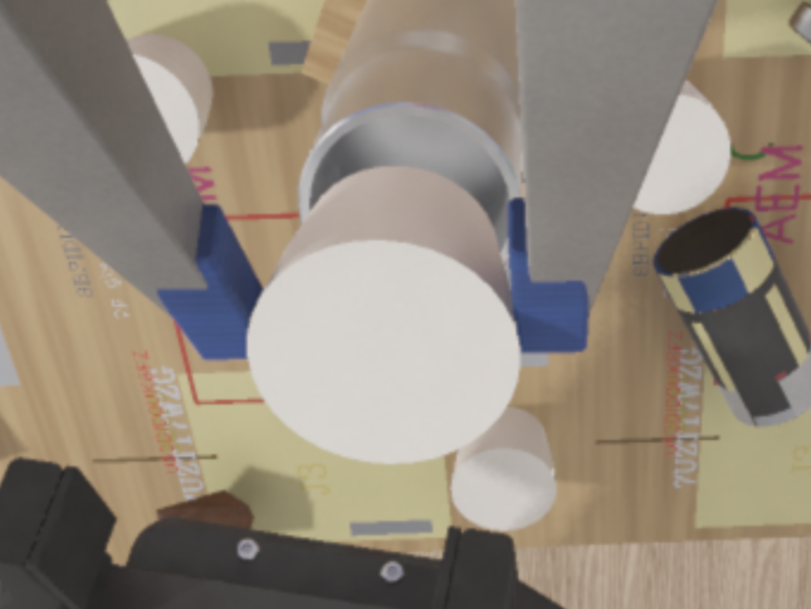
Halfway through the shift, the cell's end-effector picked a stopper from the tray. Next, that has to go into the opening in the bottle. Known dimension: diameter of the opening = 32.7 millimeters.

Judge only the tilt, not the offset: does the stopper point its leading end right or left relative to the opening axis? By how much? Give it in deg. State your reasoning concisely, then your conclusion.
Leading end at [401, 256]
20 mm back along its center line: [389, 330]
If it were straight, that would be at [387, 325]
The difference has a component of 3.0 px right
At about 7.66 px/mm, that's 3.0 / 7.66 = 0.4 mm
Its rear end leans asin(0.4 / 20) = 1° that way, so its leading end points left
So: 1° left
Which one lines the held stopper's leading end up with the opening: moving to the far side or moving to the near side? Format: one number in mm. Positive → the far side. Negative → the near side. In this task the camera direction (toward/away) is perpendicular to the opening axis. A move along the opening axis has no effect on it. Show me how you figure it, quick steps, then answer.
Leading end at [401, 256], opening at [410, 211]
Gap along the axis ≈ 18.6 mm
Pushed straight in, it lands at [411, 203]
Its miss has a component of 8.5 px to the near side
Scale that way ≈ 5.6 px/mm
Offset = 8.5 / 5.6 = 1.5 mm
So: 1.5
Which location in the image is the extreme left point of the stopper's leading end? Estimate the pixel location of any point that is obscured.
[303, 236]
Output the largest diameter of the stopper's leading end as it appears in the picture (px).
197
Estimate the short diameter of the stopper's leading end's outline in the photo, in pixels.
169
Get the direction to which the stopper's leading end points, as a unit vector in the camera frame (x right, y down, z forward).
[-0.04, -0.57, 0.82]
